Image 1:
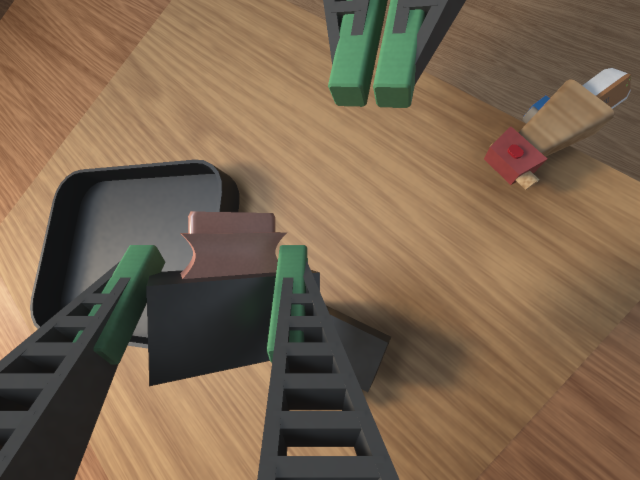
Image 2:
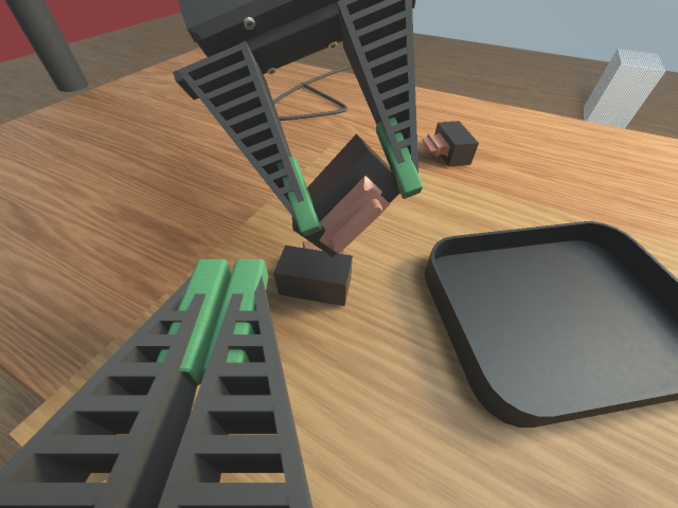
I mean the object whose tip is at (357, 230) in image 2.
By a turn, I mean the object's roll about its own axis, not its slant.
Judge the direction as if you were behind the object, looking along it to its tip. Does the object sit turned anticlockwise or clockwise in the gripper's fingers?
clockwise

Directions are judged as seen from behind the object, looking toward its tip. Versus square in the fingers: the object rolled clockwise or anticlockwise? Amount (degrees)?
27.2° clockwise

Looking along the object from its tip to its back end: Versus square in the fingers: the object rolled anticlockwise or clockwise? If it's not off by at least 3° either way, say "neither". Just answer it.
anticlockwise

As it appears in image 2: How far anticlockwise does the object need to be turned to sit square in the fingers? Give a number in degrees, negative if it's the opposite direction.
-27.2
